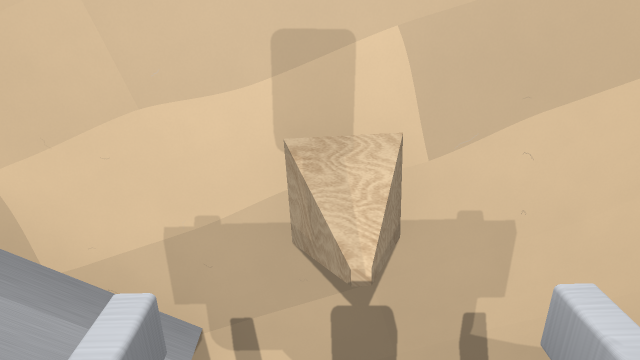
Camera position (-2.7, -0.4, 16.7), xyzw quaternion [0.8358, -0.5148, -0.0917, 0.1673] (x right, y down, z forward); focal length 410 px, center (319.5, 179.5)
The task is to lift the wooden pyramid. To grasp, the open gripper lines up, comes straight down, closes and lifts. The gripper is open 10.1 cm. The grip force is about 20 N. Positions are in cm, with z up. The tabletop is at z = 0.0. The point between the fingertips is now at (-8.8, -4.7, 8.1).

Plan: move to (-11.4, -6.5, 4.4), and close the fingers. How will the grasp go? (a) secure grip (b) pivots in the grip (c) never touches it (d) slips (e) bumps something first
c

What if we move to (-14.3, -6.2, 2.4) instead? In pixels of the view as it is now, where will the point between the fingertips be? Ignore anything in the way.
(313, 330)

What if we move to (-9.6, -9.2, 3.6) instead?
(433, 295)
